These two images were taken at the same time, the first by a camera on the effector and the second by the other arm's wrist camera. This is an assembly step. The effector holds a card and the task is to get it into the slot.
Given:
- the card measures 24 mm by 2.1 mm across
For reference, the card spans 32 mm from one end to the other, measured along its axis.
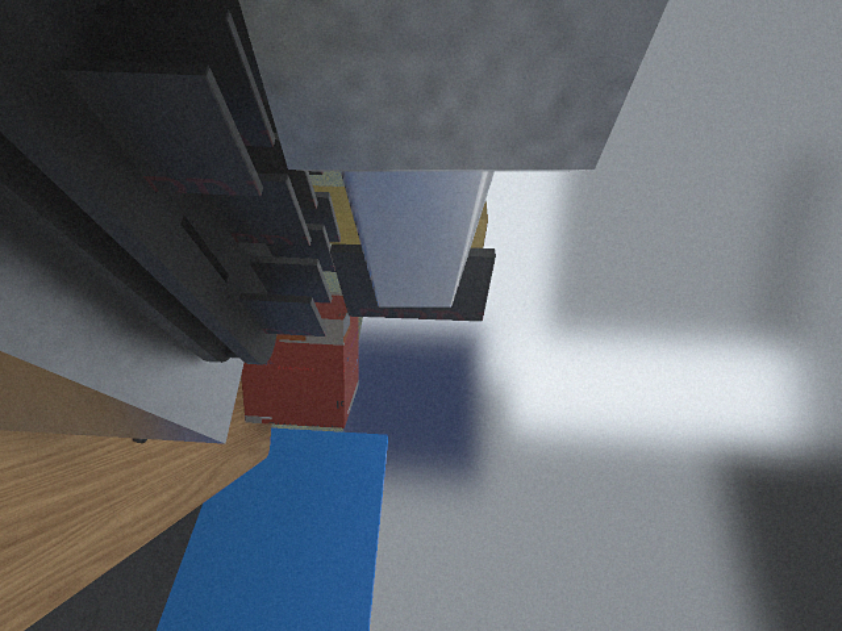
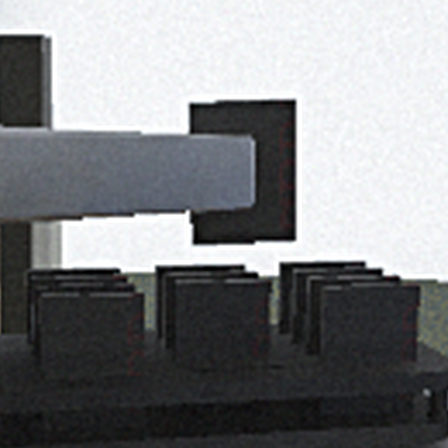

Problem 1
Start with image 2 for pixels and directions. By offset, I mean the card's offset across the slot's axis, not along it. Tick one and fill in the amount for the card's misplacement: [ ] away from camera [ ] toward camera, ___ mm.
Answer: Toward camera, 6.0 mm
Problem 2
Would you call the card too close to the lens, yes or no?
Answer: Yes
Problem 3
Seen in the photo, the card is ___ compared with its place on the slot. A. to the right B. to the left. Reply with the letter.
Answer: A
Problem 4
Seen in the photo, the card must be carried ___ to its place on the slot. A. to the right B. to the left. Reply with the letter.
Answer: B
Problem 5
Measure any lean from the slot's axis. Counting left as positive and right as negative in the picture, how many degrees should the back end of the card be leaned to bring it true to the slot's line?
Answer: -2°
